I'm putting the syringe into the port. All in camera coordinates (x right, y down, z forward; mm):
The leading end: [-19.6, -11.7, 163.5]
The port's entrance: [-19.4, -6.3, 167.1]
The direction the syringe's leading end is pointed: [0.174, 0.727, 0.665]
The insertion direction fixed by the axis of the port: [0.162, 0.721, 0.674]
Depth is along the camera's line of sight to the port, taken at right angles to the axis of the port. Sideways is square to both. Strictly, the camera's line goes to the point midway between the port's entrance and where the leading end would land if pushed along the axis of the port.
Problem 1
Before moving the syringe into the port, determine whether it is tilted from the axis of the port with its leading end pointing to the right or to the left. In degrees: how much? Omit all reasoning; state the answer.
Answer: 0°
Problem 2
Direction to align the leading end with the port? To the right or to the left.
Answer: Left
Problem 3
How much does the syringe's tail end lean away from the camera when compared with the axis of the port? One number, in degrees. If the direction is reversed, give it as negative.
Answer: +1
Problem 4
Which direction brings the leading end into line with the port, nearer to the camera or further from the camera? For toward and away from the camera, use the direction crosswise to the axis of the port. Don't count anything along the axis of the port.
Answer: Nearer
